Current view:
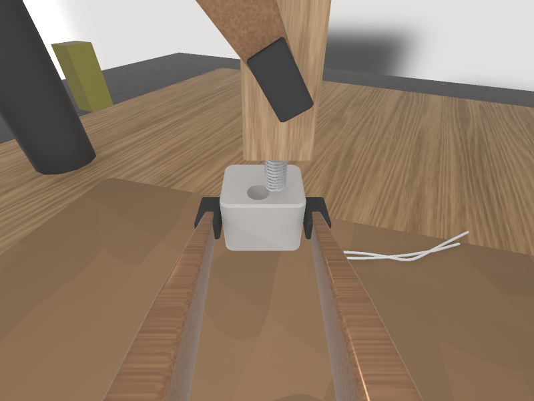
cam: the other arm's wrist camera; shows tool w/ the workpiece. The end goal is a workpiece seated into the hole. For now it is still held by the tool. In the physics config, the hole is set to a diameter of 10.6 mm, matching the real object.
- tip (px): (275, 185)
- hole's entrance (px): (258, 192)
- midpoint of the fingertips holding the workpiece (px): (288, 86)
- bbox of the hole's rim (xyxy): [246, 185, 269, 199]
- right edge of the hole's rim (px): (269, 192)
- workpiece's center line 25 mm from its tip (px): (277, 136)
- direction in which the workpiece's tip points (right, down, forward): [0.00, 0.74, 0.67]
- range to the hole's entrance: 12.3 cm
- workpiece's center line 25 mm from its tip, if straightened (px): (277, 136)
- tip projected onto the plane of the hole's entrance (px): (274, 190)
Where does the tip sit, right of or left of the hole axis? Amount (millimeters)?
7.9 mm right
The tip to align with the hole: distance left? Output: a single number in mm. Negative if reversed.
+7.9
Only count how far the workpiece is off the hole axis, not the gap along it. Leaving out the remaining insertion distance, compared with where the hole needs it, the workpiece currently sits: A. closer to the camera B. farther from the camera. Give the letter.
B
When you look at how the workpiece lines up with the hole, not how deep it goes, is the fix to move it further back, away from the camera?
No
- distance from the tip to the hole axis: 8.0 mm
